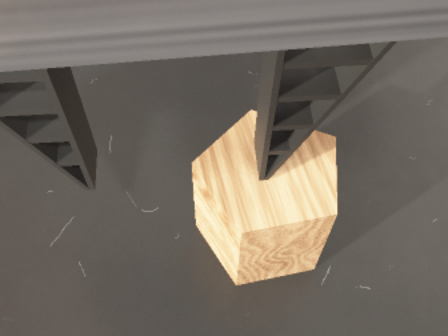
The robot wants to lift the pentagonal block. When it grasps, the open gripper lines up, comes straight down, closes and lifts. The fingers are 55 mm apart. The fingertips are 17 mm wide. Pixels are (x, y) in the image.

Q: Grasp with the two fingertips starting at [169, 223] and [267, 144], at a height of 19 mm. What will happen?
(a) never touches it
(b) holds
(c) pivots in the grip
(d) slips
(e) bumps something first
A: b
